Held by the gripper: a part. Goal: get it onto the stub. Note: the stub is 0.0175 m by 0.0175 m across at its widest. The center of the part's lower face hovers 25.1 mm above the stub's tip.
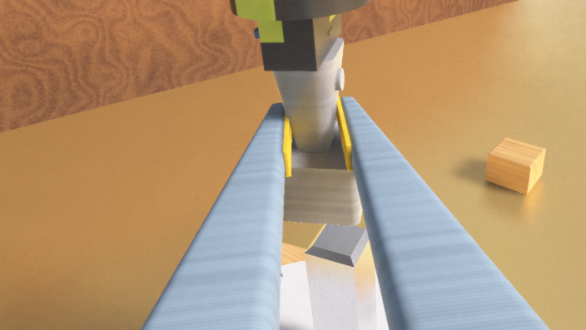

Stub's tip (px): [339, 237]
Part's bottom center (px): [321, 194]
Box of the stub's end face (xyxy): [312, 219, 365, 256]
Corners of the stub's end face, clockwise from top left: [329, 219], [365, 228], [350, 256], [312, 245]
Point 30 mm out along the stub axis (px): [333, 159]
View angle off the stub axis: 48°
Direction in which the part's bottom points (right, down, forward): [0.05, 0.91, 0.42]
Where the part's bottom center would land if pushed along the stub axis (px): [327, 260]
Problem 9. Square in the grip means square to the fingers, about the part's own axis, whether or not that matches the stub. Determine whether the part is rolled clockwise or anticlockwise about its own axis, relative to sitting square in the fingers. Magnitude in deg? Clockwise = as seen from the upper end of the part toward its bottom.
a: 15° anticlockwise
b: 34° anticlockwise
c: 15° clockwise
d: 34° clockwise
c
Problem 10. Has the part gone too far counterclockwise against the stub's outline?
Yes
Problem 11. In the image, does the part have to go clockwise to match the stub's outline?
Yes.
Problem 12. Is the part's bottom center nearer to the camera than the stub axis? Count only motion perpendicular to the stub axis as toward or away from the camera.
Yes
